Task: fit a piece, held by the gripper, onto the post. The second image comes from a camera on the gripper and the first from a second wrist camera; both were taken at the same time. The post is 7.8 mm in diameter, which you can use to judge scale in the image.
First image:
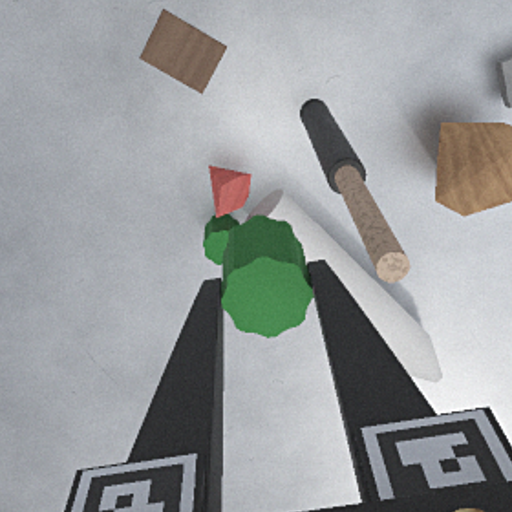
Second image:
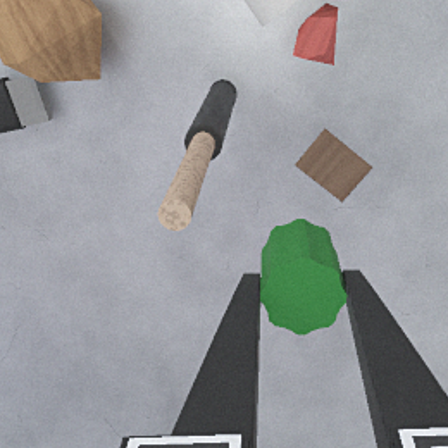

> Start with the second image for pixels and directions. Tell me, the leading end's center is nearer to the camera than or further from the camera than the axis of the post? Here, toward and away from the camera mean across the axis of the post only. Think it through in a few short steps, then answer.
The second image: leading end at [298, 253], post at [174, 215]
The first image: leading end at [262, 251], post at [393, 267]
Let g be the gap along the axis, d the offset away from the second image's camera, and s the offset to the right in the second image
s ≈ 30.5 mm
In the second image it looks -2.8 mm out along the axis: 0.38 g + 0.89 d - 0.25 s = -2.8
In the first image it looks -16.2 mm out along the axis: 0.48 g - 0.77 d - 0.43 s = -16.2
Solving: g = 1.3 mm, d = 4.8 mm
Answer: further
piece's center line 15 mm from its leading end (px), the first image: [265, 281]
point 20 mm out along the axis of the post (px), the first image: [414, 309]
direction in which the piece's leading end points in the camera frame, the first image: [-0.01, -0.44, 0.90]
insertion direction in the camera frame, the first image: [-0.01, -0.44, 0.90]
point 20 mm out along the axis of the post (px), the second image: [160, 249]
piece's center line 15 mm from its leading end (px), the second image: [301, 281]
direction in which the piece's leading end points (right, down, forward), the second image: [-0.01, -0.44, 0.90]
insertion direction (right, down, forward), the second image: [-0.01, -0.44, 0.90]
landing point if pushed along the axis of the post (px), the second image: [298, 251]
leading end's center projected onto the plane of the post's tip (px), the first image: [262, 249]
